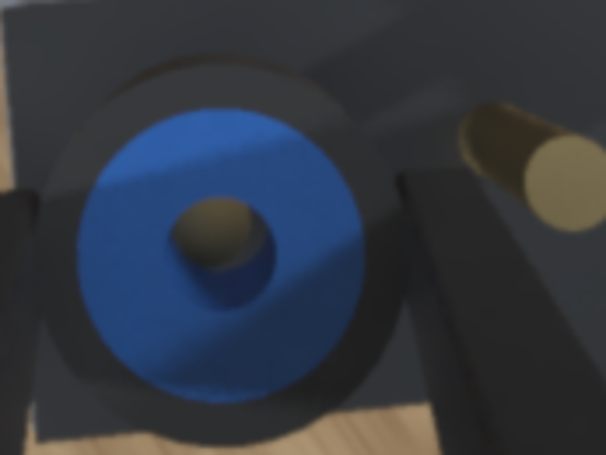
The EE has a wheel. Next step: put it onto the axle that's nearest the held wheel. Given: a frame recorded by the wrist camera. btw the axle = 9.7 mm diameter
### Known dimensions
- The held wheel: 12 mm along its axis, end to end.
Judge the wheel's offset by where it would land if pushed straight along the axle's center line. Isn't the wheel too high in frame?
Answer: Yes
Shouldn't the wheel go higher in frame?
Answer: No
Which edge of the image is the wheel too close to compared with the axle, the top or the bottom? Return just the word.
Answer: top
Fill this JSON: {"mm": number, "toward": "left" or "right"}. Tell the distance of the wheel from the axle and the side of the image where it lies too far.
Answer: {"mm": 2, "toward": "right"}
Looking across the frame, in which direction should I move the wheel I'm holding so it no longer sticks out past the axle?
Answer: To the left.
